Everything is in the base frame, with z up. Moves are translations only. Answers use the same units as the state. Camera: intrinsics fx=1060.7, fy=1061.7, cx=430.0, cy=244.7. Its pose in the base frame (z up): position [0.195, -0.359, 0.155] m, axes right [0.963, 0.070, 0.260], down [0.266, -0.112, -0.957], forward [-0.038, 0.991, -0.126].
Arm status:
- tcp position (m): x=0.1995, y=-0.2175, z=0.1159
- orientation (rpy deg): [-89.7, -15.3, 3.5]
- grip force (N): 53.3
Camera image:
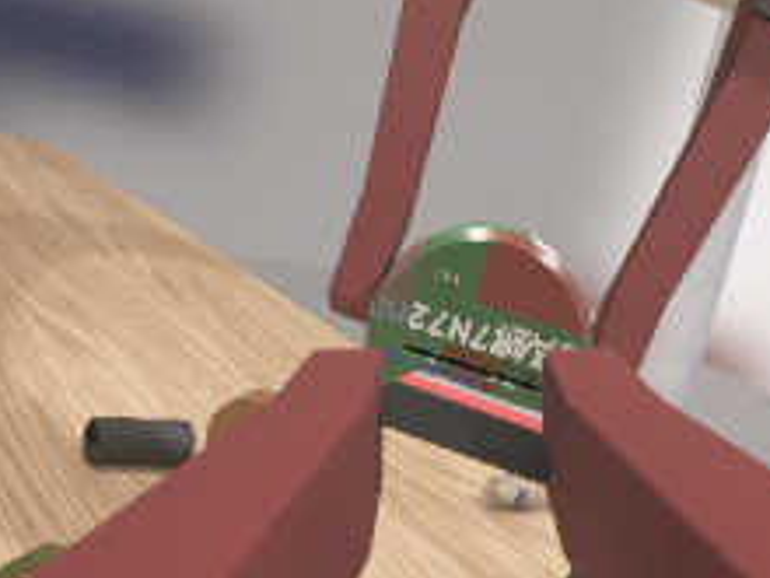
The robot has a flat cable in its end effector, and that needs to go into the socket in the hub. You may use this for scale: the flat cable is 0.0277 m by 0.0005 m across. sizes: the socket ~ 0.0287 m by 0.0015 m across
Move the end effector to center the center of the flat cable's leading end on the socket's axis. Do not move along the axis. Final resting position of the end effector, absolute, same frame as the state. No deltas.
x=0.1956, y=-0.2175, z=0.1049
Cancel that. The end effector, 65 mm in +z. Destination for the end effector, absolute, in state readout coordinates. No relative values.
x=0.1995, y=-0.2175, z=0.1809
